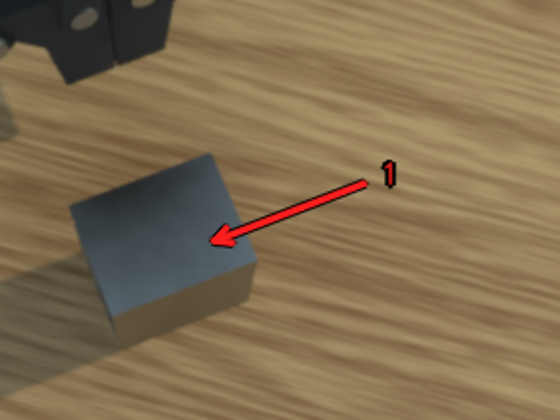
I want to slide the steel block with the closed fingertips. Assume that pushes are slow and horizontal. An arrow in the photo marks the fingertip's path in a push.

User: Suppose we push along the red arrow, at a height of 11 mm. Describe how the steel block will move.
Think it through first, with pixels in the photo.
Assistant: The push goes from (364, 183) to (214, 241).
In the photo, it goes mostly left.
The center of mass is at (163, 256). Projected to the push's height, it's at (164, 260).
The push's line passes through the center of mass.
Pushing left, through the center of mass, slides it with almost no turn.
Answer: It slides along with almost no turn.
